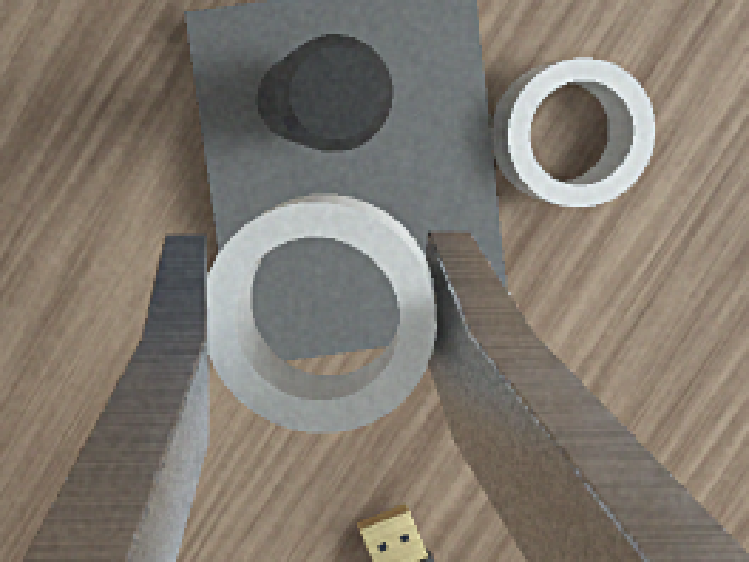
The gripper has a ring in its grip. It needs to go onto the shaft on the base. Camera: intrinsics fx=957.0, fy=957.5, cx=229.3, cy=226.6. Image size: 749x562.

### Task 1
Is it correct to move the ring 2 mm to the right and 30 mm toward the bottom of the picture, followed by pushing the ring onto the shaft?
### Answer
No. That move goes the wrong way. Swing the ring's back end 12.7° to the right, pivoting on its leading end. Move the ring 2 mm to the right and 30 mm toward the top of the picture. Then slide it straight on.
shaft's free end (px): x=336, y=93
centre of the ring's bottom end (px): x=325, y=301
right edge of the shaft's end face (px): x=381, y=93
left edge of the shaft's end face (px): x=290, y=93
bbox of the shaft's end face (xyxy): [290, 46, 381, 139]
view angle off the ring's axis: 12.8°
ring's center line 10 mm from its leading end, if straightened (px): x=334, y=315
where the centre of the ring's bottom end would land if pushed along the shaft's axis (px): x=318, y=289
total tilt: 12.7°
